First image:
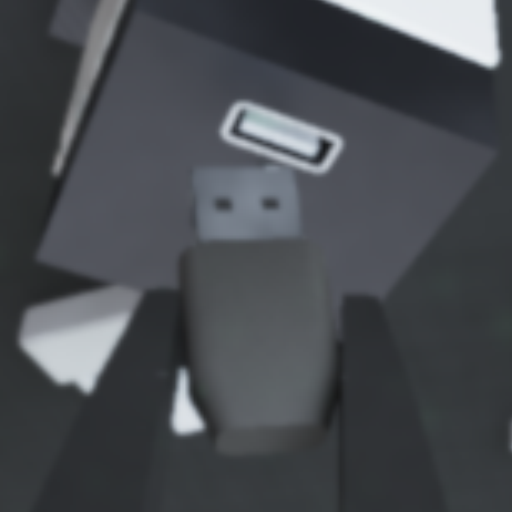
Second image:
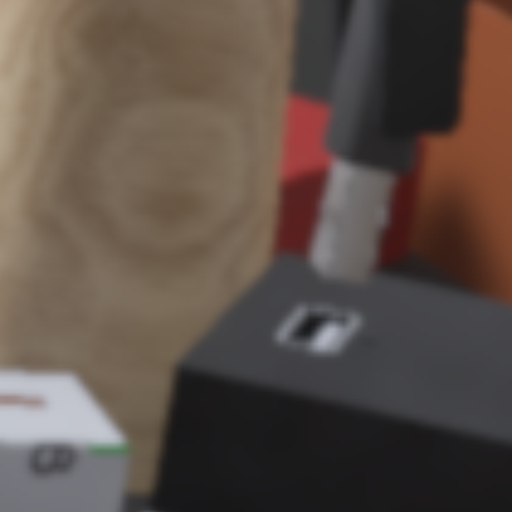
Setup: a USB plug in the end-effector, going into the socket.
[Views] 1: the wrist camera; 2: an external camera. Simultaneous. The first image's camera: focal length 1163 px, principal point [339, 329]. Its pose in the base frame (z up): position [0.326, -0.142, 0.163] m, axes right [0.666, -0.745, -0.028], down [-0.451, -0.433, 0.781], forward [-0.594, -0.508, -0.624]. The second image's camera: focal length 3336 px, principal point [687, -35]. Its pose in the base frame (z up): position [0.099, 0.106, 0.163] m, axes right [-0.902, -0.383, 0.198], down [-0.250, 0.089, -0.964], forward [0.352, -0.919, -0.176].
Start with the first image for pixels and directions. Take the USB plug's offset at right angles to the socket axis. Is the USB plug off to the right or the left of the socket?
It's off to the left.

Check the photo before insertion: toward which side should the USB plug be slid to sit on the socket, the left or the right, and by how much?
The right, 4.3 mm

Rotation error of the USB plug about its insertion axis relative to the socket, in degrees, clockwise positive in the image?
-18

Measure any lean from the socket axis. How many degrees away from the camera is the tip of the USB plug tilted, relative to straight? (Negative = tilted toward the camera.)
-4°

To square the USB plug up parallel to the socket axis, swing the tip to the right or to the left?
Right

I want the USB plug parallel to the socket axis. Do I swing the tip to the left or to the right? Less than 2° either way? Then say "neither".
Right

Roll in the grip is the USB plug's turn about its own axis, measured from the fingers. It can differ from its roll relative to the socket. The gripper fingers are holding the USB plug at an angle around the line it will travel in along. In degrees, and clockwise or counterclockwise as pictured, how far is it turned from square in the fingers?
6 degrees, clockwise

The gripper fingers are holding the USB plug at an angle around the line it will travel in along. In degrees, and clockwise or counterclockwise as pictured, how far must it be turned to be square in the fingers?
6 degrees, counterclockwise

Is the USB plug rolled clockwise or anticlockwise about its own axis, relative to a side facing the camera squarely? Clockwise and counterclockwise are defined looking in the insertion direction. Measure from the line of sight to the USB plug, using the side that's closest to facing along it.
Clockwise
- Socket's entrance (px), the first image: [281, 138]
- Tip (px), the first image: [241, 178]
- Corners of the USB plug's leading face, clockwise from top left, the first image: [189, 166], [293, 165], [290, 190], [188, 192]
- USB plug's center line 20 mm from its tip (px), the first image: [257, 320]
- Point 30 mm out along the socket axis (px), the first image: [264, 332]
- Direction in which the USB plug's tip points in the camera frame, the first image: [-0.14, -0.83, 0.54]
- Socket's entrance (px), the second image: [318, 328]
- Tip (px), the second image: [338, 274]
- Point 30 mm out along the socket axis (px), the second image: [370, 54]
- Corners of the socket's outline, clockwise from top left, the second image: [308, 307], [354, 318], [329, 350], [281, 339]
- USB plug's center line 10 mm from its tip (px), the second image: [360, 180]
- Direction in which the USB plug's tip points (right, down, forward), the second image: [-0.23, 0.97, -0.01]
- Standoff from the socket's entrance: 7.4 mm
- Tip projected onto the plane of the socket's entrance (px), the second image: [325, 342]
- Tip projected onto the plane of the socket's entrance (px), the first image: [246, 136]

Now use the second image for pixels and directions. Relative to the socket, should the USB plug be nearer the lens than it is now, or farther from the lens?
Farther

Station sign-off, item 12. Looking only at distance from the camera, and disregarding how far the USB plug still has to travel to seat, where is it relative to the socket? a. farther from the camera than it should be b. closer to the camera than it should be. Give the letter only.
b
